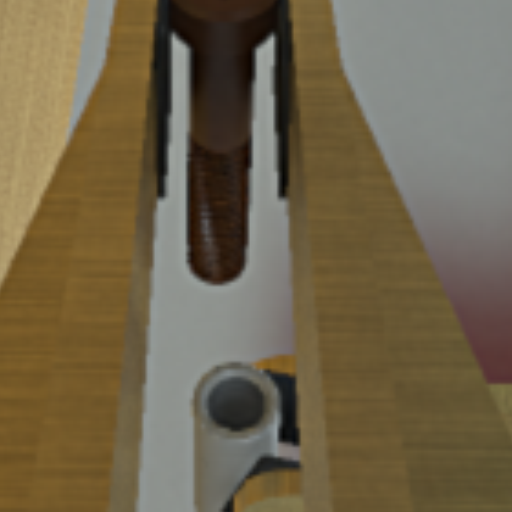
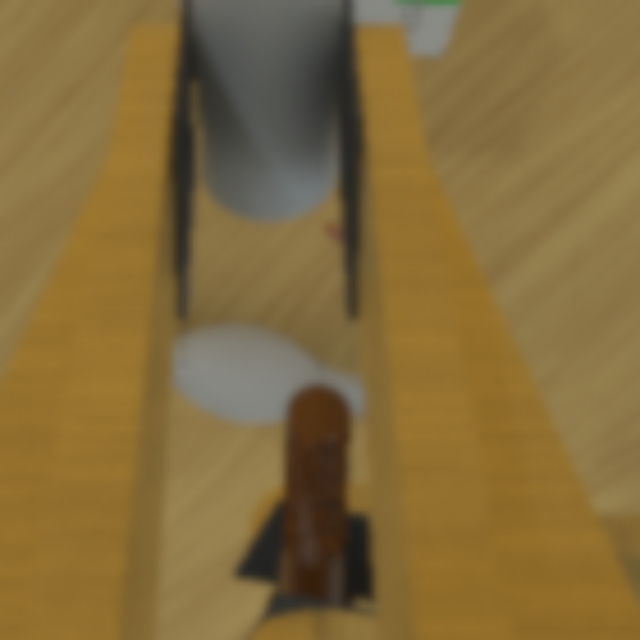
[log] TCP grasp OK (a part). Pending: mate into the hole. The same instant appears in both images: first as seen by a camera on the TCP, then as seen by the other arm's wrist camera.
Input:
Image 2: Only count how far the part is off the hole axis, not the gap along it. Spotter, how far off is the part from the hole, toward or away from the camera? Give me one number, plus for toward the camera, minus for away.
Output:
-3.0 mm

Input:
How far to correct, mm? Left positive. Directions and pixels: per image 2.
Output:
5.5 mm

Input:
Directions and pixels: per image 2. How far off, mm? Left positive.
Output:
-5.5 mm

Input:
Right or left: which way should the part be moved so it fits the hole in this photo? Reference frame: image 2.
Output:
left
